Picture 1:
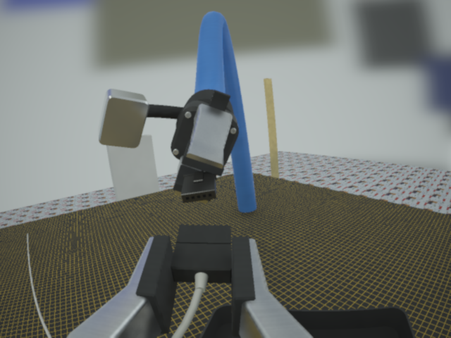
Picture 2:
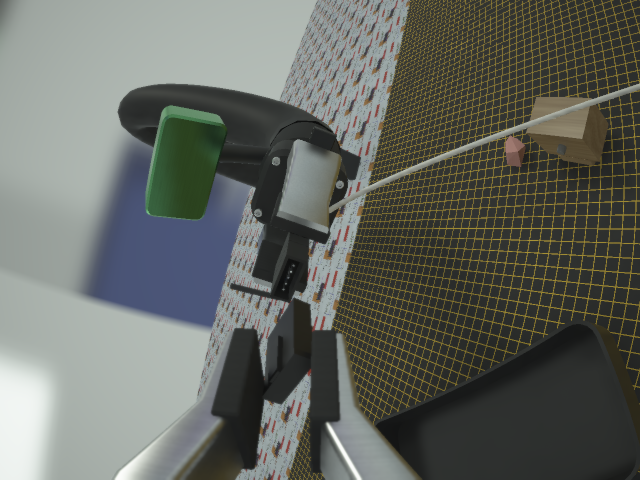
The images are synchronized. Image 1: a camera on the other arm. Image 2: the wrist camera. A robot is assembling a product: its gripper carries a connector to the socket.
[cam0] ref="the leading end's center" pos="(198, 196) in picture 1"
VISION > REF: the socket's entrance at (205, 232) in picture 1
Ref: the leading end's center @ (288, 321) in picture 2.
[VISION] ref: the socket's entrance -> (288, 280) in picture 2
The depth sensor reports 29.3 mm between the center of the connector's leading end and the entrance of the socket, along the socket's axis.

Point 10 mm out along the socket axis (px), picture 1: (207, 218)
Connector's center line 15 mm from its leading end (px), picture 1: (199, 183)
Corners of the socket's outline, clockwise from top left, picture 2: (288, 258), (303, 263), (287, 300), (273, 295)
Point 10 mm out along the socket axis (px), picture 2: (285, 296)
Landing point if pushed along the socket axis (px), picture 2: (294, 268)
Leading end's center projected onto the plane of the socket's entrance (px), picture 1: (192, 233)

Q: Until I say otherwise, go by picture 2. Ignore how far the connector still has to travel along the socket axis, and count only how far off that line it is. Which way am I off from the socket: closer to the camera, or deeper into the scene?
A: Closer to the camera.

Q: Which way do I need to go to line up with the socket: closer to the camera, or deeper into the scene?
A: Deeper into the scene.

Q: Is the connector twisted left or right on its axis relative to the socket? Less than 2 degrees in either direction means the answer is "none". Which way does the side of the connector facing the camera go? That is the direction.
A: Right

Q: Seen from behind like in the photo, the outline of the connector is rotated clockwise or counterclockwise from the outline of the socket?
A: clockwise

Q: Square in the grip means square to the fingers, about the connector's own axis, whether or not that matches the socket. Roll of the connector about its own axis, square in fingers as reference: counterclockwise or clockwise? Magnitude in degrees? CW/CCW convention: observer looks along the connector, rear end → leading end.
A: 29 degrees clockwise

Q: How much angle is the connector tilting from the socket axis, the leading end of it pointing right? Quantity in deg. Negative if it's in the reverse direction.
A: -3

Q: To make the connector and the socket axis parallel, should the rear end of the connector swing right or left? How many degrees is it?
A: 3 degrees left

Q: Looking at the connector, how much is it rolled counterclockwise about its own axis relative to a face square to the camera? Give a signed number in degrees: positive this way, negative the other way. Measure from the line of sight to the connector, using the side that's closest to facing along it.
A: -26
